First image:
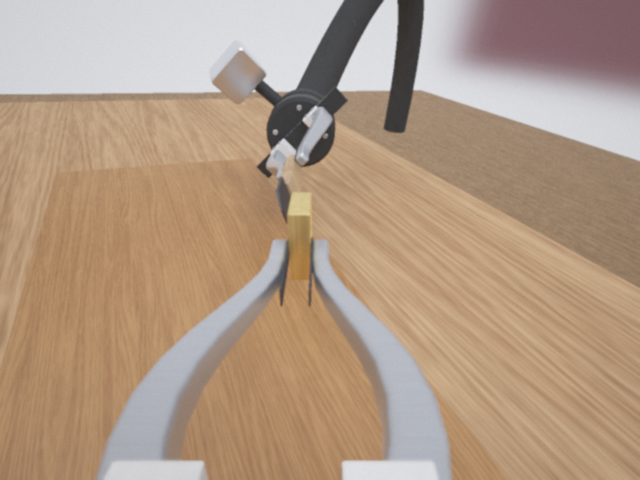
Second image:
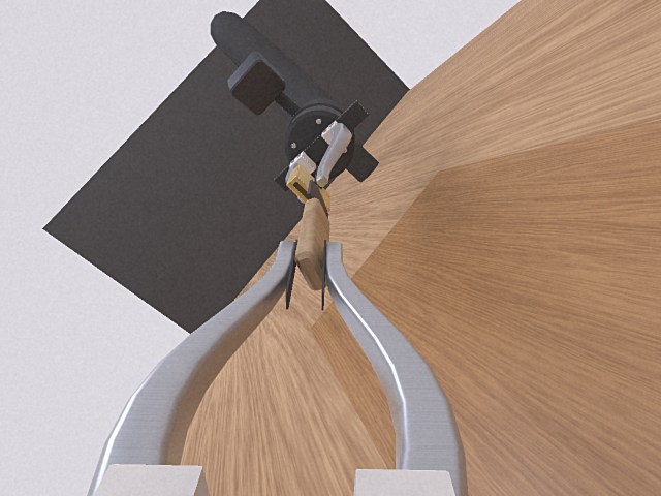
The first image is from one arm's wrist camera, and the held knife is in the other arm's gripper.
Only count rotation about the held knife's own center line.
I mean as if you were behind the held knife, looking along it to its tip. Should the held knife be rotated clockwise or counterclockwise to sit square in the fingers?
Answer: Clockwise

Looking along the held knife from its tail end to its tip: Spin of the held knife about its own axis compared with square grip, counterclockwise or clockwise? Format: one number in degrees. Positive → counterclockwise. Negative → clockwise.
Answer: 24

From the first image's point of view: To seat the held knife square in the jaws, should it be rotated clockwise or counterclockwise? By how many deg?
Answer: Counterclockwise, 24 degrees

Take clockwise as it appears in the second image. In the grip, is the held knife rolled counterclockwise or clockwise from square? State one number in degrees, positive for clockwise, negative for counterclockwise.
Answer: -24

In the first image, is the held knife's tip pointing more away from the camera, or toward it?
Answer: Toward
